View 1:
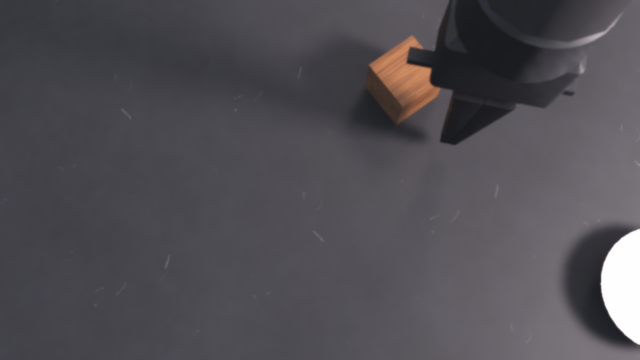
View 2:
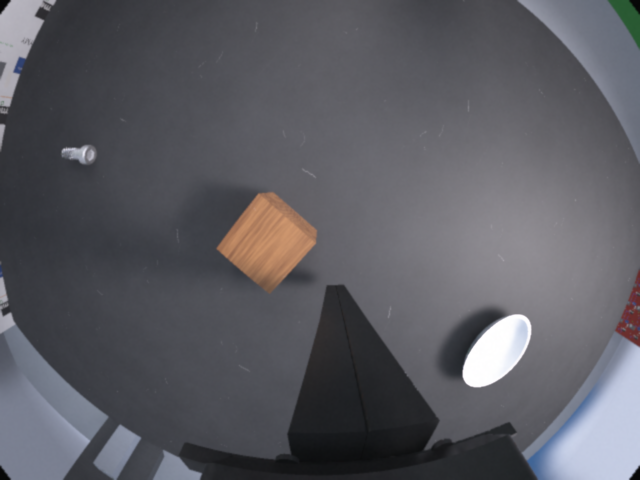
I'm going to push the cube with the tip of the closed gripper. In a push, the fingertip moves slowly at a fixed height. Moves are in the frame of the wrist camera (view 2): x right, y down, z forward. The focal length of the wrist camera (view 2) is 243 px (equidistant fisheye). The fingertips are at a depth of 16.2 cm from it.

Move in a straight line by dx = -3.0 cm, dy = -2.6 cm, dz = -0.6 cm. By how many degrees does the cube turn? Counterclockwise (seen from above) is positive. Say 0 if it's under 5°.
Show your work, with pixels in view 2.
The push goes from (335, 289) to (289, 251).
In view 2, it goes mostly left.
The center of mass is at (270, 238).
The push's line passes through the center of mass.
Pushing left, through the center of mass, slides it with almost no turn.
Answer: 0

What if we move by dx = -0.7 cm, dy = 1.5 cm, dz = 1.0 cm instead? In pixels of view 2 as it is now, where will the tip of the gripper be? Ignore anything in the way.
(324, 307)

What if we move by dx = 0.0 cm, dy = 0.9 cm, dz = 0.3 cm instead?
(334, 301)
